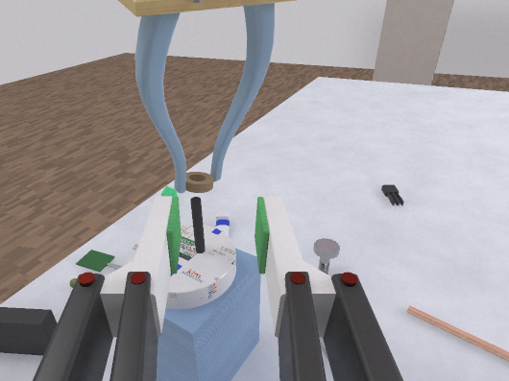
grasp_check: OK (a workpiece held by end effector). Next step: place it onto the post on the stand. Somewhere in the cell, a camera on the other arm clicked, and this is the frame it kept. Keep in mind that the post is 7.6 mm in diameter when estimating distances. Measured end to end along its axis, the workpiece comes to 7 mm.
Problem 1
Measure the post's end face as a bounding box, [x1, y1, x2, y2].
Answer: [190, 196, 200, 202]

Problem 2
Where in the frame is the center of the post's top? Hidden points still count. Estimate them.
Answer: (195, 199)

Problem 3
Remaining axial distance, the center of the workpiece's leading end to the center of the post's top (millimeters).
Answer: 9 mm

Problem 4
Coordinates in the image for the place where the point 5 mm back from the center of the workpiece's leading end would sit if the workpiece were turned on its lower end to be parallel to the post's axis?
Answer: (196, 180)

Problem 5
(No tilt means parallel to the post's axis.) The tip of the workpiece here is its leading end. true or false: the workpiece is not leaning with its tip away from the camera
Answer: true

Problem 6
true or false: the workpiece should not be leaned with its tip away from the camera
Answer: false

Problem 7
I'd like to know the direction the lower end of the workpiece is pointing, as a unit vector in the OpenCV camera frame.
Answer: [-0.08, 0.88, 0.48]

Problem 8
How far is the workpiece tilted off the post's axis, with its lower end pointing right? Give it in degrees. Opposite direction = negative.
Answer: -7.5

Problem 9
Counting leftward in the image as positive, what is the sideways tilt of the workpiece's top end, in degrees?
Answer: -7.5°

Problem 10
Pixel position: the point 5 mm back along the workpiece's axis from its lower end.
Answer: (197, 179)

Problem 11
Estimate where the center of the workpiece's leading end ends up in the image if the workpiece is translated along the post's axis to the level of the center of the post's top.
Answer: (198, 197)

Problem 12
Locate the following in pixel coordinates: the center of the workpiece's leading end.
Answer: (197, 186)

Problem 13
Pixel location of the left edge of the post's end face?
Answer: (190, 199)

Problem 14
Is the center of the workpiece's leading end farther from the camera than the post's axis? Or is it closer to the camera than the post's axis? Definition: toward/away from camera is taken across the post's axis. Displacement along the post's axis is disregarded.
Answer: farther

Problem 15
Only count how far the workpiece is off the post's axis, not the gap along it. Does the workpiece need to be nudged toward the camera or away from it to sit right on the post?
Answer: Toward it

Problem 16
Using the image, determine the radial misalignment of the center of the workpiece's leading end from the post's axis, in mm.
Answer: 3 mm
